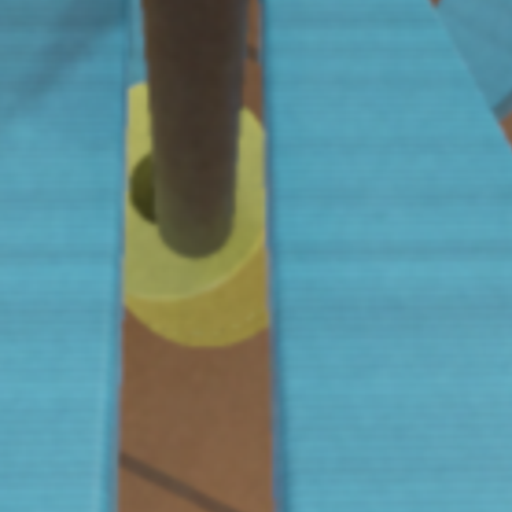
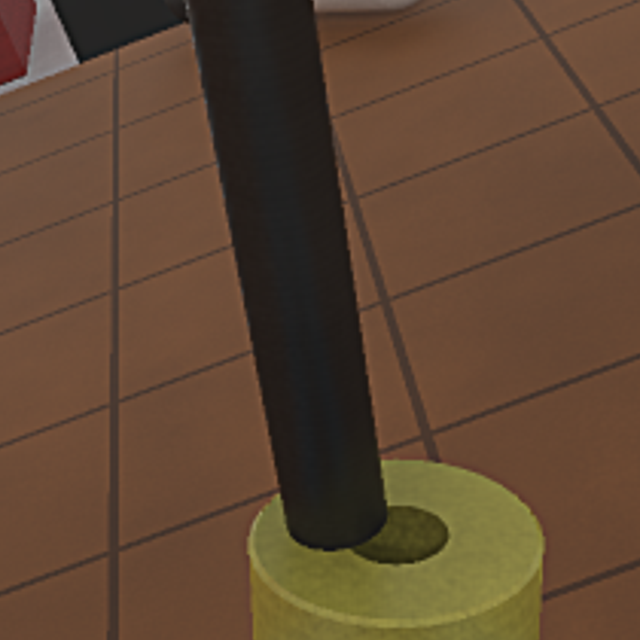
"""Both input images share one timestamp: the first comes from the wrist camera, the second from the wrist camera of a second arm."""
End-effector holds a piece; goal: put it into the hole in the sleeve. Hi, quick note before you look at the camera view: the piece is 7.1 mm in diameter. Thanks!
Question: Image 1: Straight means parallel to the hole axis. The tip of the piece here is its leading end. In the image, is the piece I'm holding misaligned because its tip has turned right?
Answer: No
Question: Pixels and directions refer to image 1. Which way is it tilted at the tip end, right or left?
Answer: left
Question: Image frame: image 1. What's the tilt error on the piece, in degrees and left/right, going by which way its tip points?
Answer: 8° left
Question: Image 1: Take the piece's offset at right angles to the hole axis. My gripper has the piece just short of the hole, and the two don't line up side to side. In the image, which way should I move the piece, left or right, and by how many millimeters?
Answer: Left, 2.8 mm
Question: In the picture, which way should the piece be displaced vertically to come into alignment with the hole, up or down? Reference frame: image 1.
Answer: Up
